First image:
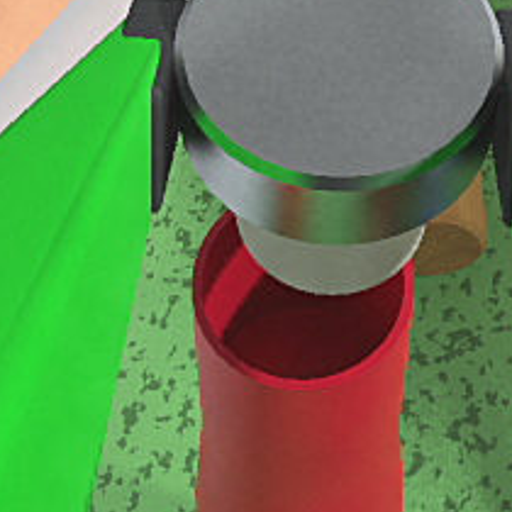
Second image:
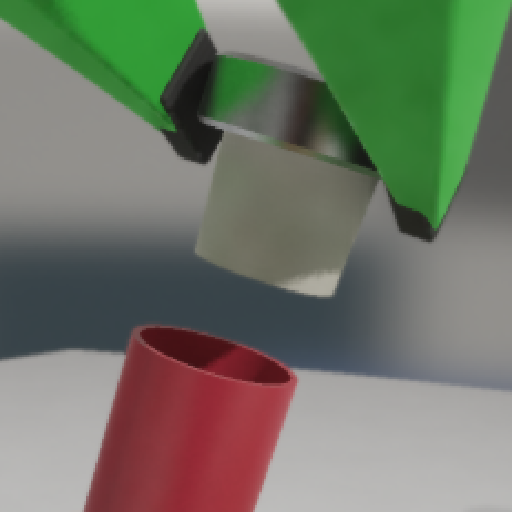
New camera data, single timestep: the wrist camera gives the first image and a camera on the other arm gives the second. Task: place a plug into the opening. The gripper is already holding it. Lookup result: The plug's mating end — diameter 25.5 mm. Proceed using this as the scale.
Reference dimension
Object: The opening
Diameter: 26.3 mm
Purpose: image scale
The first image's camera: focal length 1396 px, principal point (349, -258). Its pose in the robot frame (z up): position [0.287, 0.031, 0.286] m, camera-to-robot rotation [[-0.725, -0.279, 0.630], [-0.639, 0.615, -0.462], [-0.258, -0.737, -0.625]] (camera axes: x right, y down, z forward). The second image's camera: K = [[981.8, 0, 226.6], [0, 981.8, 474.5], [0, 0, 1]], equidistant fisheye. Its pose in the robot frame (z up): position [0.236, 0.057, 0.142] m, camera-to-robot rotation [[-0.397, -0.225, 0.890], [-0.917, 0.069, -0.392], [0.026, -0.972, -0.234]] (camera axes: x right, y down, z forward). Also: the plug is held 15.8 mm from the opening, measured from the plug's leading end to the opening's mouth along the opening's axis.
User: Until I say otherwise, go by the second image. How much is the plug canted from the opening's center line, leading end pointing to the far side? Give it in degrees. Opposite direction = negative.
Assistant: 0.6
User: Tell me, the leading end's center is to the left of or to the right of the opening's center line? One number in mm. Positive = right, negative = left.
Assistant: 3.5
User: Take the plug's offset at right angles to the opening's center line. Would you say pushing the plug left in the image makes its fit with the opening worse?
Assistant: No
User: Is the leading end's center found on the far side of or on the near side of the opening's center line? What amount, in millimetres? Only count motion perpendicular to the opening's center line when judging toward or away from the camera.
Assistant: near side, 0.2 mm
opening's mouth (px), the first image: (303, 279)
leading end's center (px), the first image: (331, 203)
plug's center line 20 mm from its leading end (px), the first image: (336, 106)
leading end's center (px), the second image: (264, 271)
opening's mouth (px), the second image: (215, 354)
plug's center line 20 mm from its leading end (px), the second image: (301, 154)
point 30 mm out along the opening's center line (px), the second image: (269, 181)
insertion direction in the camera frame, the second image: [-0.29, 0.90, 0.33]
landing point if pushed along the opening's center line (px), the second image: (235, 361)
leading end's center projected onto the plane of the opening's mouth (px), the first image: (328, 271)
